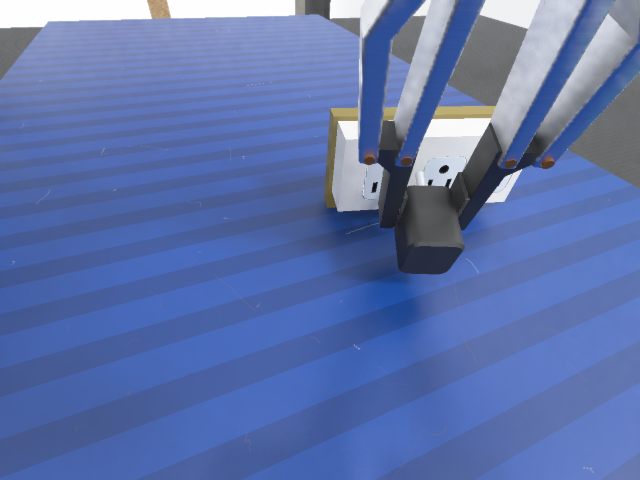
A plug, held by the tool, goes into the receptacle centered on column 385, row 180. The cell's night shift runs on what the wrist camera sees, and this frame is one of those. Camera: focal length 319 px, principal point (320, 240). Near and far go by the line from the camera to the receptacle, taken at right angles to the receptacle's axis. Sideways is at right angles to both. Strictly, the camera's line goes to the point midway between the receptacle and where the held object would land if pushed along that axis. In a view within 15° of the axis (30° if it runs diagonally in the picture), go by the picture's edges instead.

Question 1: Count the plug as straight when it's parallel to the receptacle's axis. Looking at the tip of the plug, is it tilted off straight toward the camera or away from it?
Toward
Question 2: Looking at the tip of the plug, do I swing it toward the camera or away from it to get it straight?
Away
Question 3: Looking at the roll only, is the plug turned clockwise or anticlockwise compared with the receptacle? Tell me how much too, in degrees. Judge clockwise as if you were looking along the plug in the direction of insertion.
Anticlockwise, 4 deg
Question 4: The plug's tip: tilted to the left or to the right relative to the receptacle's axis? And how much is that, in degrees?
Right, 16 deg
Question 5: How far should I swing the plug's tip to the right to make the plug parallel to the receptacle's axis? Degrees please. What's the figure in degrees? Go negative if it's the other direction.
-16
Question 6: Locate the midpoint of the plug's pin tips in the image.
(416, 180)
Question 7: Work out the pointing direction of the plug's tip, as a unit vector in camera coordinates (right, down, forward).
[0.04, -0.85, 0.53]
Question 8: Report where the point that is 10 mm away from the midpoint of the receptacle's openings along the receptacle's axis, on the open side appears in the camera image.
(390, 189)
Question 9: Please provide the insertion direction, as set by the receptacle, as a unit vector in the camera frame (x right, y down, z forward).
[-0.15, -0.70, 0.70]
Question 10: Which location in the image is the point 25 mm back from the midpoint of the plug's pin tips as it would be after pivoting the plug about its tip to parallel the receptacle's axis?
(432, 206)
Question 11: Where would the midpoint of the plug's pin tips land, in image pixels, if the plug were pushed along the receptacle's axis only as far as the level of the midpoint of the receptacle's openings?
(411, 173)
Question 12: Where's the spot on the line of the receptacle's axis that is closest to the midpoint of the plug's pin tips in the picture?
(389, 187)
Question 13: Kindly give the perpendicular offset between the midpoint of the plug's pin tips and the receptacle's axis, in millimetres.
16.3 mm
